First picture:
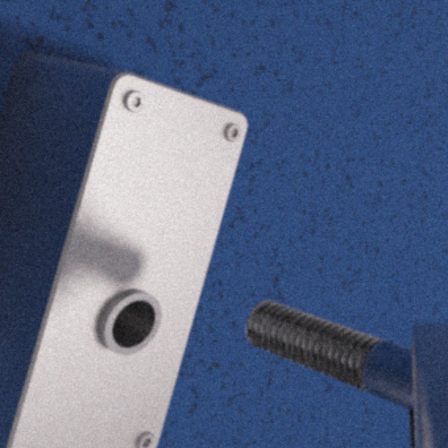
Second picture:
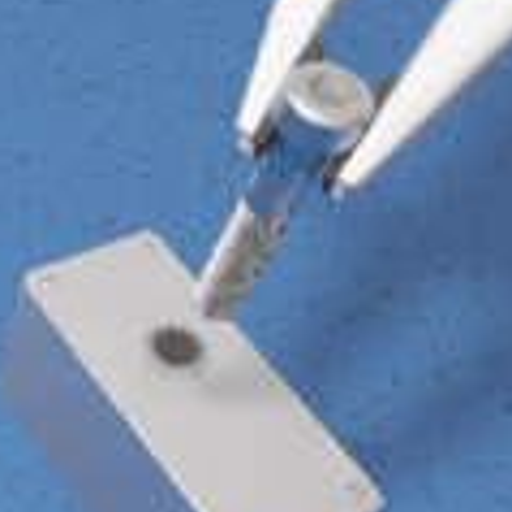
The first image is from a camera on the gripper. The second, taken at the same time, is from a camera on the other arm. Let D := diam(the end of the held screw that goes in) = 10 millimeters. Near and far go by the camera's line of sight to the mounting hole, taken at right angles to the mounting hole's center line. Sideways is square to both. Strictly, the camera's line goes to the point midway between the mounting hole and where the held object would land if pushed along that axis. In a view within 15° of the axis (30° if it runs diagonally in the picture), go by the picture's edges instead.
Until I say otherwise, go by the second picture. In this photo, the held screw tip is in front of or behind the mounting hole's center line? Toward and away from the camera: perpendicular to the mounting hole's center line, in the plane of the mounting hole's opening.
in front
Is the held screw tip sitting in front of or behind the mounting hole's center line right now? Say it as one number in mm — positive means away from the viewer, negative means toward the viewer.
-12.5
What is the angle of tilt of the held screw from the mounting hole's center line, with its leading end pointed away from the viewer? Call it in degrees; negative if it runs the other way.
2
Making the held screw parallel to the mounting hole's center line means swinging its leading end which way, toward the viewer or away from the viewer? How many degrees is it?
toward, 2 degrees
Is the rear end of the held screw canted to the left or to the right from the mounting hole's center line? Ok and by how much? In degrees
right, 3 degrees
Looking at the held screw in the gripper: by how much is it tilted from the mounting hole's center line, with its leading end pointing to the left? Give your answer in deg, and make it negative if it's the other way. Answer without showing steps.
3
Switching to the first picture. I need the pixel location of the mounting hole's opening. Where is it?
(134, 324)
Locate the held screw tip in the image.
(261, 322)
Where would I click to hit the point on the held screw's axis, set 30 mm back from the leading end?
(379, 367)
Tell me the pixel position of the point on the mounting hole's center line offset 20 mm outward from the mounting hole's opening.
(192, 356)
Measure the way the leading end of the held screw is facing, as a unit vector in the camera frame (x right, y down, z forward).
[-0.80, -0.15, 0.58]
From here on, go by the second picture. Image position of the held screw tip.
(213, 304)
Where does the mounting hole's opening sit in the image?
(176, 347)
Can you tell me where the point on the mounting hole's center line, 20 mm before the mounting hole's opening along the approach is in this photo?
(202, 287)
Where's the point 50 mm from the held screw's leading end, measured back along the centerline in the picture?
(313, 122)
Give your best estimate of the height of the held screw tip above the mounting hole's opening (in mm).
28.6 mm
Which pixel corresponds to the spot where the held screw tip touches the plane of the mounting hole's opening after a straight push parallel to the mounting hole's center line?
(173, 391)
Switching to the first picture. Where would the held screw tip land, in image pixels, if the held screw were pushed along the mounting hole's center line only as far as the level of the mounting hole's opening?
(175, 281)
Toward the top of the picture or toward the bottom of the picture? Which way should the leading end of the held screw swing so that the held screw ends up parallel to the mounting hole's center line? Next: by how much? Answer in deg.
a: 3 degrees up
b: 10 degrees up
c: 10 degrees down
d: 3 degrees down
a
